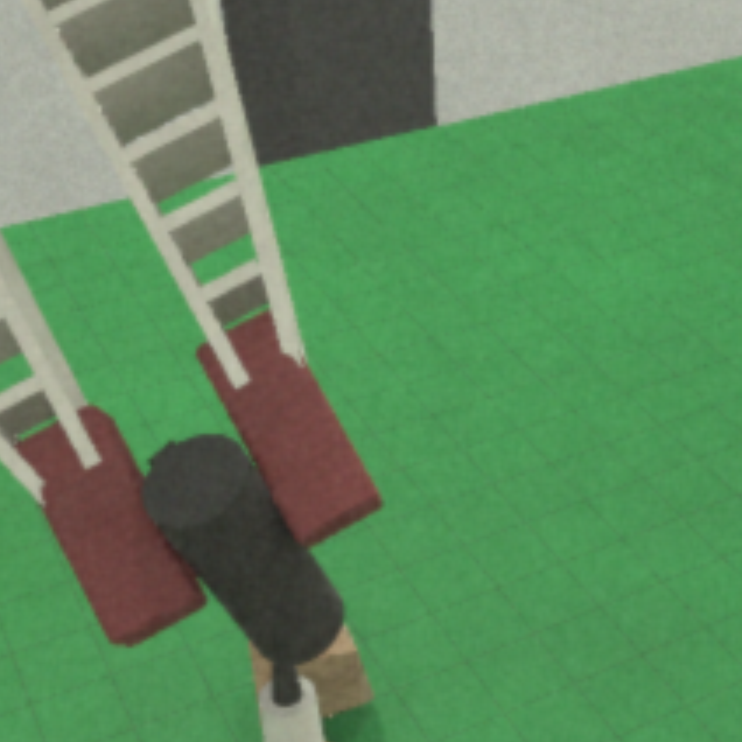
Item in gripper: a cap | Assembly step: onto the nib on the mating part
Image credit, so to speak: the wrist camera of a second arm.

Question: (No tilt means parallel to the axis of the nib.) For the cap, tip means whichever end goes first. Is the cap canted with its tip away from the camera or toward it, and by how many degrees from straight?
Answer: Tip away from the camera, 13°
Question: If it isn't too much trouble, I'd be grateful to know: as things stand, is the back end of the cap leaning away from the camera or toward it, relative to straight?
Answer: Toward
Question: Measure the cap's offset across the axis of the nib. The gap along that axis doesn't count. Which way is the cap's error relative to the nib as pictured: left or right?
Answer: Right
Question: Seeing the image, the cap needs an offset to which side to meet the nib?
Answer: The left
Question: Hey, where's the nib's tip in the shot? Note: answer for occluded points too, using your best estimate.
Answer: (279, 642)
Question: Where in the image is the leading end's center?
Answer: (299, 622)
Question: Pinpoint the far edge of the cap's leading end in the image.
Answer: (290, 584)
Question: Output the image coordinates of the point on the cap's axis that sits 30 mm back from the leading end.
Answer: (205, 493)
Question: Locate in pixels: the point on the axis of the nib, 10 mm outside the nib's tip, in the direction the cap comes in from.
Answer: (271, 584)
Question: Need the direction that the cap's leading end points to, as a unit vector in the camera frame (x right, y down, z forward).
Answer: [0.23, 0.60, 0.77]
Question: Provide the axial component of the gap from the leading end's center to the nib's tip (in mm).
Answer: 2.3 mm
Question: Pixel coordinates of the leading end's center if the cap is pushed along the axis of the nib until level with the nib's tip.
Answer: (301, 635)
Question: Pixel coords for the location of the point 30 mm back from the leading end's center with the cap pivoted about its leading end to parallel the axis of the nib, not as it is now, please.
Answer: (274, 433)
